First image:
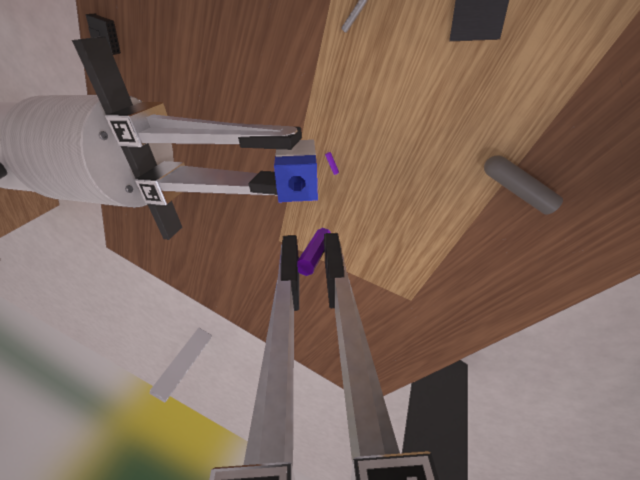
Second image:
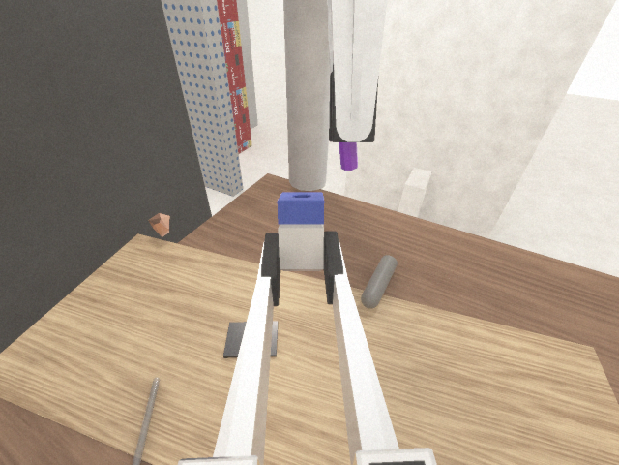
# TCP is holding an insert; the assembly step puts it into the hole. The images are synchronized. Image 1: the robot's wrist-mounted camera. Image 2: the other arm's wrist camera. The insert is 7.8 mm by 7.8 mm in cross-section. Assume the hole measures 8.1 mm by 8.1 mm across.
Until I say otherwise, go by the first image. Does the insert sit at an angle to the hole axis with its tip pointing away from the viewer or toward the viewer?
Away
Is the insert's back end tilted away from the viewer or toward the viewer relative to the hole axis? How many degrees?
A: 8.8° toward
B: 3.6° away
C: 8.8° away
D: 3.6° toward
A
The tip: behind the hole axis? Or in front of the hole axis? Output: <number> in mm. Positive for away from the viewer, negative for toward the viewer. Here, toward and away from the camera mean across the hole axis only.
23
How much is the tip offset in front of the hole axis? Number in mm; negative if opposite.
-23
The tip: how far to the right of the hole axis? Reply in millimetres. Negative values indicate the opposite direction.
12
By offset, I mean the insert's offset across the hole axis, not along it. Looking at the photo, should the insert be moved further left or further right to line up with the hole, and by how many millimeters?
Further left, 12 mm
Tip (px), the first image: [324, 235]
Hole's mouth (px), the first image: [296, 184]
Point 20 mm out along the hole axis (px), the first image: [296, 205]
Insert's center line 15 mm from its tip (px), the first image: [315, 250]
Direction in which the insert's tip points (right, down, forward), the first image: [0.28, -0.47, 0.83]
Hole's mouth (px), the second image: [301, 195]
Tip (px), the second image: [349, 166]
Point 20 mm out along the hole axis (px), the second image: [301, 150]
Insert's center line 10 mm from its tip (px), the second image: [348, 146]
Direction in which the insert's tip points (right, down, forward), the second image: [0.14, 0.79, 0.59]
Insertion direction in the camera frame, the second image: [0.00, 0.96, 0.30]
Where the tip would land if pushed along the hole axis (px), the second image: [348, 191]
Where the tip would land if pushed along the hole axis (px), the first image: [322, 221]
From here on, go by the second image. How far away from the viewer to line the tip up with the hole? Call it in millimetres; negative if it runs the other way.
-13
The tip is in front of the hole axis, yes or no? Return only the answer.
No
